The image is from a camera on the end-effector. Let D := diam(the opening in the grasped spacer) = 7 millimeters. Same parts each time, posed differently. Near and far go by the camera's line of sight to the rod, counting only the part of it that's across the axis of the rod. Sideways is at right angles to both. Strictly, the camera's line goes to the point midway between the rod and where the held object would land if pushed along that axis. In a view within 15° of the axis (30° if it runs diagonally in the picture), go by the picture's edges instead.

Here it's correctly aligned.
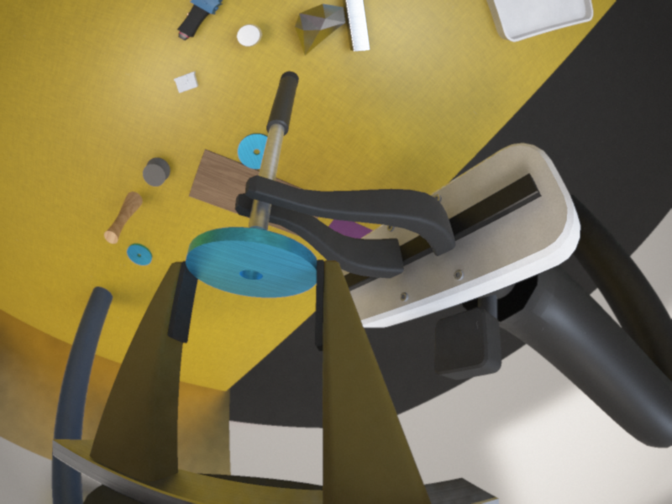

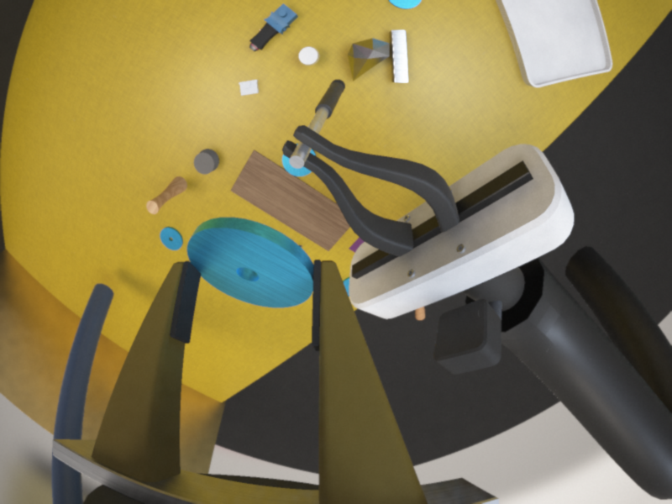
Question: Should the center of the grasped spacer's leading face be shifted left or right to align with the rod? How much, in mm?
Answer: Left, 1 mm
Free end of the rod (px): (296, 162)
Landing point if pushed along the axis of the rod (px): (296, 165)

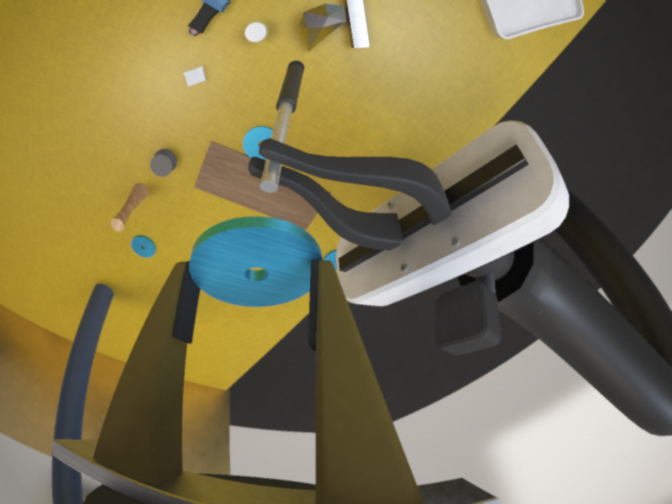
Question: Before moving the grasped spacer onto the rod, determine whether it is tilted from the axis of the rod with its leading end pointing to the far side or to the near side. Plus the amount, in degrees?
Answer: Far side, 11°
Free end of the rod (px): (268, 186)
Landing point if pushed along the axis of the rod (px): (268, 189)

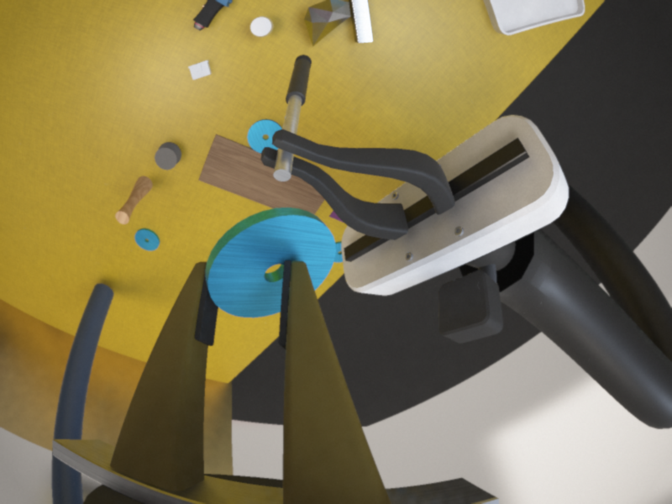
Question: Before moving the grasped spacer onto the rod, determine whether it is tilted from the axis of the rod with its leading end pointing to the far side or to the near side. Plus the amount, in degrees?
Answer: Far side, 22°
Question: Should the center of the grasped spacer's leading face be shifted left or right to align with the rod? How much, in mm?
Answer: 0 mm
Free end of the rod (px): (282, 175)
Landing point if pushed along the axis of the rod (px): (282, 175)

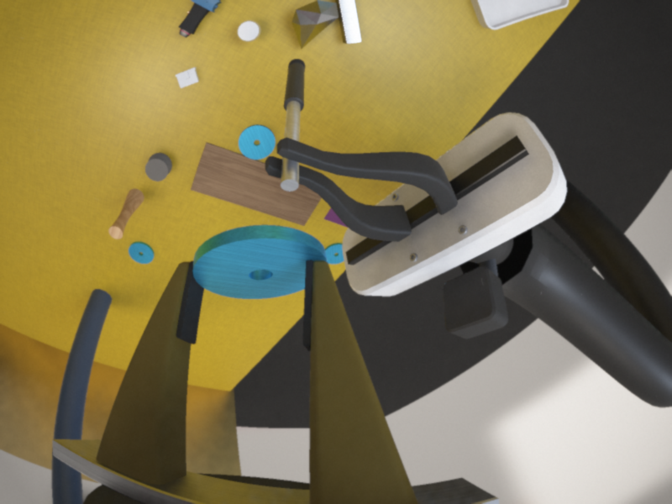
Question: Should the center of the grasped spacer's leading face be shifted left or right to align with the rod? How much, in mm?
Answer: Right, 8 mm
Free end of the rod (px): (289, 185)
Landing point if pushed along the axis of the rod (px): (265, 185)
